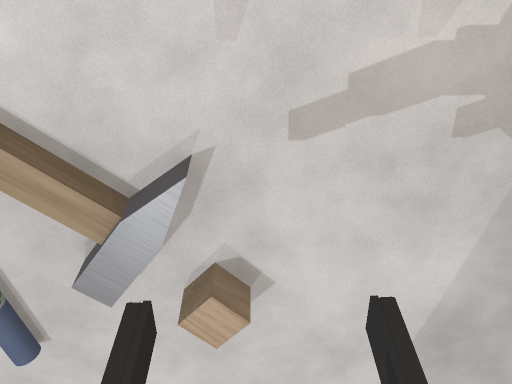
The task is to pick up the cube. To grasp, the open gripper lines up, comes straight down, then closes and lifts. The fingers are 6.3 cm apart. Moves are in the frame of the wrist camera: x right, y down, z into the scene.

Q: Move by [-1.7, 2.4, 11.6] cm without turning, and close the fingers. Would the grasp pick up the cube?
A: Yes
